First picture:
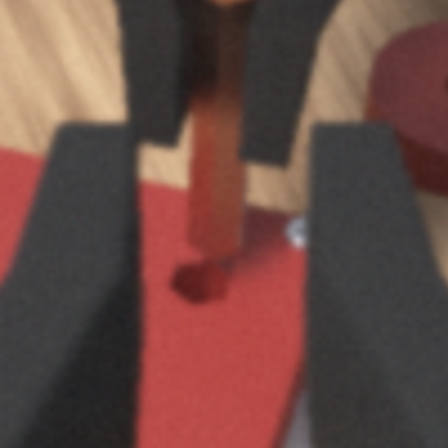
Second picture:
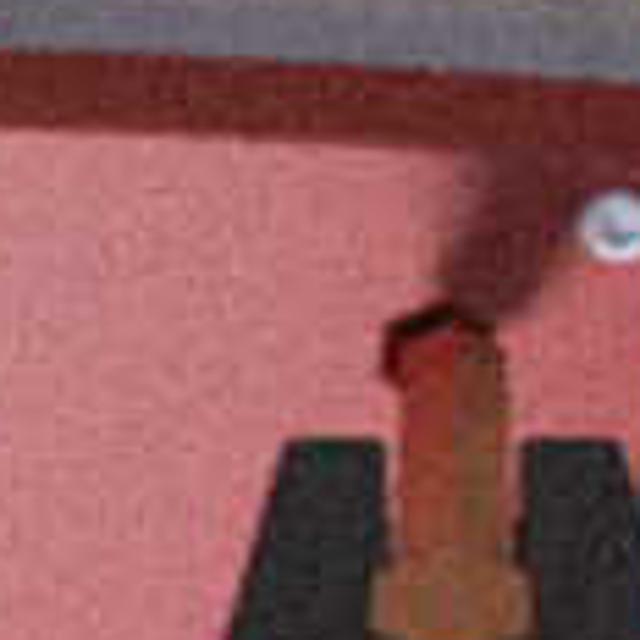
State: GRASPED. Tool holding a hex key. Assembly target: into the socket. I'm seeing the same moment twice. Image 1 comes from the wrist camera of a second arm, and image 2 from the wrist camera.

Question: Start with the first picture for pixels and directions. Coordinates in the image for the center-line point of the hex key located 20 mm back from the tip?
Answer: [220, 150]
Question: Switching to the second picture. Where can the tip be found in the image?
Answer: [454, 371]
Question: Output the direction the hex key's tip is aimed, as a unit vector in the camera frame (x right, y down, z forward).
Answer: [0.00, -0.62, 0.79]
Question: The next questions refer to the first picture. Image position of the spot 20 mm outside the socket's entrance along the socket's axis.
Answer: [205, 193]
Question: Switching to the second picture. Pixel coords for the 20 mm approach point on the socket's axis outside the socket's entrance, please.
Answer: [435, 488]
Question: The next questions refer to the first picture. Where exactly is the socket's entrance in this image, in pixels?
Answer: [201, 279]
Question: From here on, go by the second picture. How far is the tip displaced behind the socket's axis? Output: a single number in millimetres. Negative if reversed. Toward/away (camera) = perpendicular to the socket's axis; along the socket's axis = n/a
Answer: -2.8
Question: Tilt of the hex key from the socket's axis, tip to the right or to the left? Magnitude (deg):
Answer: 0°
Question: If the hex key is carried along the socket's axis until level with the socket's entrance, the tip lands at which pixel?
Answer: [455, 327]
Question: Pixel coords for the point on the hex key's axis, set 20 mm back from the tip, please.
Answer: [453, 511]
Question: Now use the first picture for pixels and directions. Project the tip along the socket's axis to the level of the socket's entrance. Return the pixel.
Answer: [213, 269]
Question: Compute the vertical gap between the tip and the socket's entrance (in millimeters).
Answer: 7.1
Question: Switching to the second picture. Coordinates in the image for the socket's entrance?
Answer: [437, 355]
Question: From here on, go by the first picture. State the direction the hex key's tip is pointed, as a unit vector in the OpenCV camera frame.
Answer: [-0.04, 0.66, 0.75]
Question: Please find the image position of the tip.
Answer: [215, 239]
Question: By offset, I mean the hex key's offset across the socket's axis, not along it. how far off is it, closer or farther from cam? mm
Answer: farther, 2.5 mm
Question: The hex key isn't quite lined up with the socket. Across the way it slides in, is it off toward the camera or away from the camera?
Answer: away
